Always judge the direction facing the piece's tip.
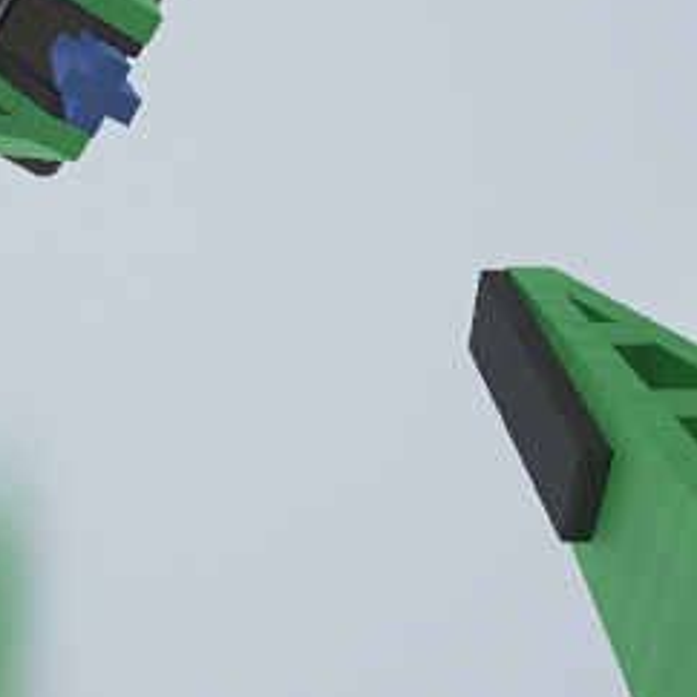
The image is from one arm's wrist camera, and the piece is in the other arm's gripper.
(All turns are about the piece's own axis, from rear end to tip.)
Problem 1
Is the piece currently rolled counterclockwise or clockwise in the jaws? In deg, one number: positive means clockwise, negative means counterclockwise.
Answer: -3
